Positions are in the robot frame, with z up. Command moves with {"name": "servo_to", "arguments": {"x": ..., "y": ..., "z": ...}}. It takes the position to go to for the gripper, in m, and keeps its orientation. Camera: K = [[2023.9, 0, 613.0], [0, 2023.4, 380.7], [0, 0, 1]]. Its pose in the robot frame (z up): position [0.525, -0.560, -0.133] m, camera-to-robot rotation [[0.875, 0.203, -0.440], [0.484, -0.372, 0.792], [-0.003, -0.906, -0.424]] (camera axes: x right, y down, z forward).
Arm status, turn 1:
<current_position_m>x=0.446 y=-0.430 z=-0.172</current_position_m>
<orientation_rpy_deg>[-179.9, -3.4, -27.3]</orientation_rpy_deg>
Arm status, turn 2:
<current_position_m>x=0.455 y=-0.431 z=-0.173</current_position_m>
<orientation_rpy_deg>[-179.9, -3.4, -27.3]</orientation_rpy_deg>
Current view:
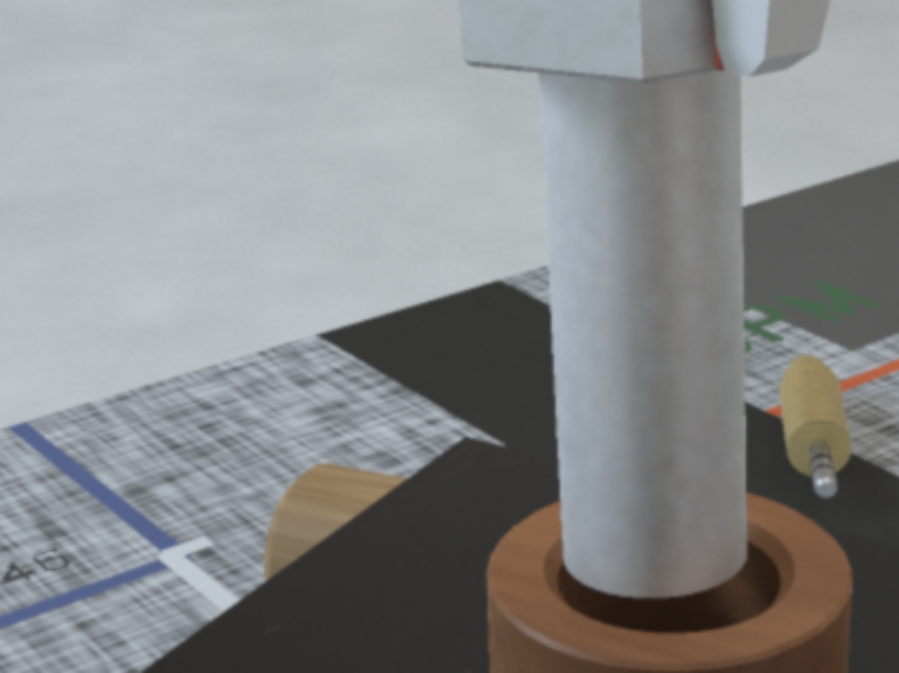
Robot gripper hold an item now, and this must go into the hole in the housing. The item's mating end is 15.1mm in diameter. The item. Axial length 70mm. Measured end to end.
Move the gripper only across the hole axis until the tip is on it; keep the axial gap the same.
{"name": "servo_to", "arguments": {"x": 0.456, "y": -0.430, "z": -0.173}}
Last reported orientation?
[-179.9, -3.4, -27.3]
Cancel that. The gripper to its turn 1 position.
{"name": "servo_to", "arguments": {"x": 0.446, "y": -0.430, "z": -0.172}}
